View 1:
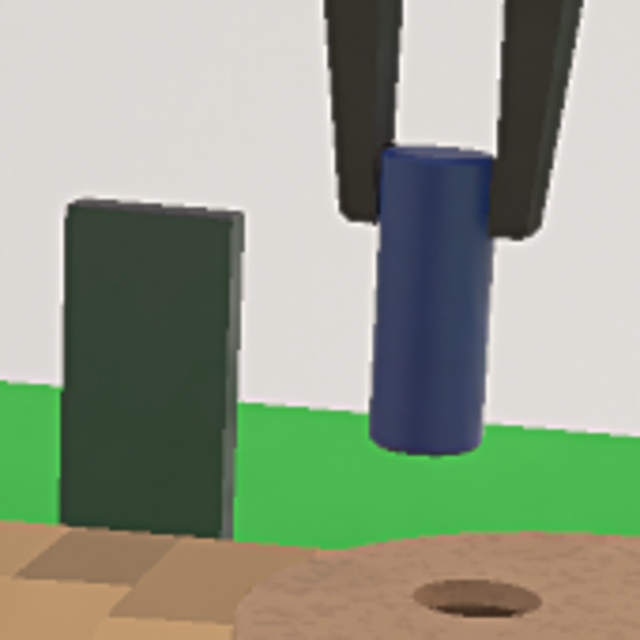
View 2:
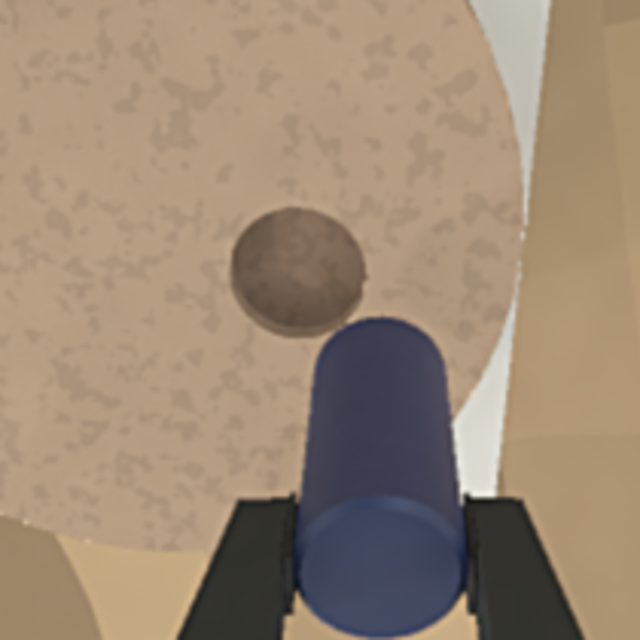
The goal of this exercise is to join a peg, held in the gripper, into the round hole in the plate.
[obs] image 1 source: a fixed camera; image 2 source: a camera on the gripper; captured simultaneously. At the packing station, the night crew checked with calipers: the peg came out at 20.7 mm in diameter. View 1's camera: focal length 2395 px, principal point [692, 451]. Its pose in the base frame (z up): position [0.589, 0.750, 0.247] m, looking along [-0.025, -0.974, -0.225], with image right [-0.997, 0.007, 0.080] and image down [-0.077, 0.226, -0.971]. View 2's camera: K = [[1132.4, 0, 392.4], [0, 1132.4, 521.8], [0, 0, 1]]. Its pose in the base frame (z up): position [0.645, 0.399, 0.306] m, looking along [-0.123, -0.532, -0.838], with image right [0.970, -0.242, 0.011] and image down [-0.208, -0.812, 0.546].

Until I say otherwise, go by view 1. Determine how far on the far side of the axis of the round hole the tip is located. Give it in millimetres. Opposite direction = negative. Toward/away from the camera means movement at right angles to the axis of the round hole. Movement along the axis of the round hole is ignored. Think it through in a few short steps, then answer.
View 1: tip at [424, 444], round hole at [477, 598]
View 2: tip at [380, 375], round hole at [297, 275]
Let g be the gap along the axis, d the offset away from view 1's camera, and s the offset to the right in view 1
s ≈ -11.1 mm
In view 1 it looks 27.4 mm out along the axis: 0.96 g + 0.29 d = 27.4
In view 2 it looks 12.7 mm out along the axis: 0.36 g + 0.81 d + 0.46 s = 12.7
Solving: g = 25.3 mm, d = 10.7 mm
=> 10.7
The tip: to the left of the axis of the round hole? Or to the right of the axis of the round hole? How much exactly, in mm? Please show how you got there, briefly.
Tip at [424, 444], round hole at [477, 598]
Gap along the axis ≈ 25.4 mm
Pushed straight in, it lands at [417, 578]
Its miss has a component of 61.3 px to the left
Scale that way ≈ 5.51 px/mm
Offset = 61.3 / 5.51 = 11.1 mm
=> left, 11.1 mm
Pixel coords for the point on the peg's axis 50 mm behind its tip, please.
[440, 170]
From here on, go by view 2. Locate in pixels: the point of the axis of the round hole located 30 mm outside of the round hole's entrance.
[285, 348]
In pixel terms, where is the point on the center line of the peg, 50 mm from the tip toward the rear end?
[380, 560]
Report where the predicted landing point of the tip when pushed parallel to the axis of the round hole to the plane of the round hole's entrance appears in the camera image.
[379, 312]
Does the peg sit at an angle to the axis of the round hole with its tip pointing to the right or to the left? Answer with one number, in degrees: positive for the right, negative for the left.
0
